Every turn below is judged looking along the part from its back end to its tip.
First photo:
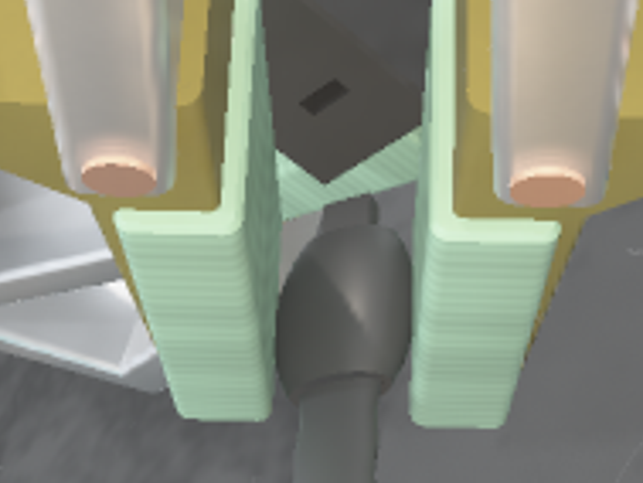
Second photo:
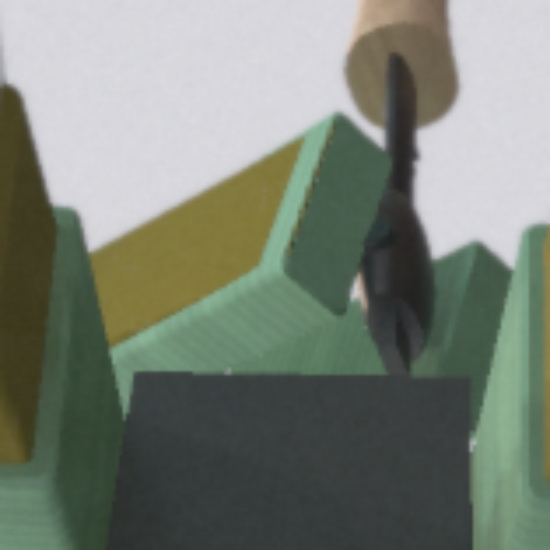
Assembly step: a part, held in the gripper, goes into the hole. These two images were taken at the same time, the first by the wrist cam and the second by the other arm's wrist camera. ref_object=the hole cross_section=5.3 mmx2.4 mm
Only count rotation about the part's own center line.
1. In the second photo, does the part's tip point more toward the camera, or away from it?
Toward
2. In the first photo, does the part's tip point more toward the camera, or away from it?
Away
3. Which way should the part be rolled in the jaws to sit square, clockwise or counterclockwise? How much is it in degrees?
Clockwise, 25°
